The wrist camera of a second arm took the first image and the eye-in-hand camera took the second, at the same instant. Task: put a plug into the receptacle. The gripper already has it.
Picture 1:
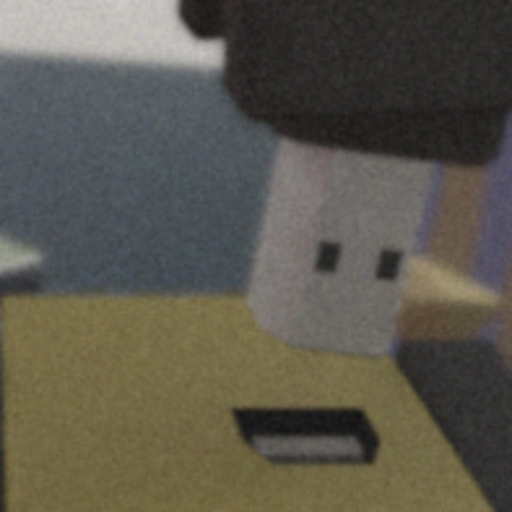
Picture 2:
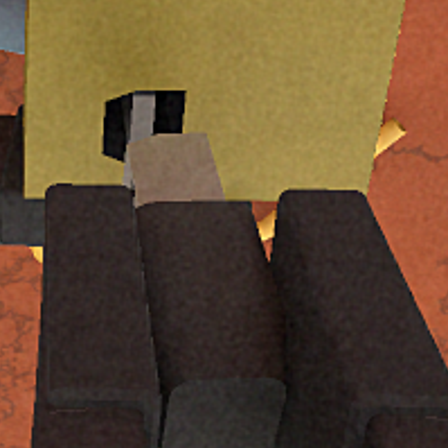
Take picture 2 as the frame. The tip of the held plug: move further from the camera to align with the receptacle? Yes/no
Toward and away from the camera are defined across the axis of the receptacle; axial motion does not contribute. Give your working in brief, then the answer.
Picture 2: leading end at (162, 165), receptacle at (142, 128)
Picture 1: leading end at (321, 333), receptacle at (308, 434)
Let g be the gap along the axis, d the offset away from picture 2's camera, and s the offset to the right in picture 2
s ≈ 1.1 mm
In picture 2 it looks 3.7 mm out along the axis: 0.5 g + 0.87 d - 0.01 s = 3.7
In picture 1 it looks 6.1 mm out along the axis: 0.9 g + 0.21 d + 0.39 s = 6.1
Solving: g = 6.1 mm, d = 0.7 mm
Answer: No

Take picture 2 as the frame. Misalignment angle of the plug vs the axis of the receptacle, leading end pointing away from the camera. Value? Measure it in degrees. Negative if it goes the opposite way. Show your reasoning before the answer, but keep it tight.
Leading end at (162, 165)
30 mm back along its center line: (221, 420)
If it were straight, that would be at (206, 381)
The difference has a component of 43.9 px further from the camera
At about 10.21 px/mm, that's 43.9 / 10.21 = 4.3 mm
Its rear end leans asin(4.3 / 30) = 8° that way, so its leading end points nearer to the camera
Answer: -8

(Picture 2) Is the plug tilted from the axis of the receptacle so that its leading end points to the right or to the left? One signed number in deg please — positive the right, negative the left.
-1

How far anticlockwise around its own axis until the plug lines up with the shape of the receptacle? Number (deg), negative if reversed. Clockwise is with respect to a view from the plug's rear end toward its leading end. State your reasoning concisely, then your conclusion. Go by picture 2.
Across its leading end, its midline runs from (123, 166) to (200, 164)
Matched to the receptacle, that would run from (123, 166) to (200, 164)
So it's rolled about 0°
Answer: 0
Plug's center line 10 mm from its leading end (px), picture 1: (359, 172)
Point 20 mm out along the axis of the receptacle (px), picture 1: (342, 111)
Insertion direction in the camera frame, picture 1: [0.00, 0.92, 0.40]
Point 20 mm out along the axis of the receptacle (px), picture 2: (164, 246)
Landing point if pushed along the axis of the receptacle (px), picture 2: (155, 133)
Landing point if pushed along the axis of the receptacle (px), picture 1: (312, 425)

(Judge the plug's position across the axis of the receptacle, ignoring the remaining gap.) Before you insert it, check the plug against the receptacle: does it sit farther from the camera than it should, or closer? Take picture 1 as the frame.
Farther

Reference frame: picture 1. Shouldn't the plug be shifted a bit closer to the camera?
Yes

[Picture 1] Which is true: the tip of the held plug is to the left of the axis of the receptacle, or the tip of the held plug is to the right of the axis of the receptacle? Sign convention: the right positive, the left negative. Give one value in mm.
0.1
